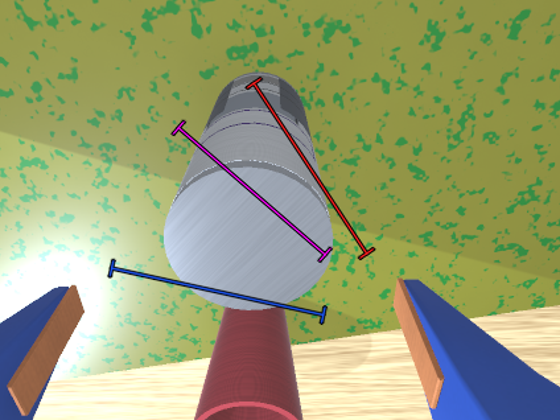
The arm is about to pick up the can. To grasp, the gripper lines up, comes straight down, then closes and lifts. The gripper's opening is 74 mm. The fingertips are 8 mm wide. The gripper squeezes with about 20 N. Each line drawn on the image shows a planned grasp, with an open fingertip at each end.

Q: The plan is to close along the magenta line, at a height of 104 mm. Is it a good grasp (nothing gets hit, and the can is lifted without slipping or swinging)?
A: Yes.
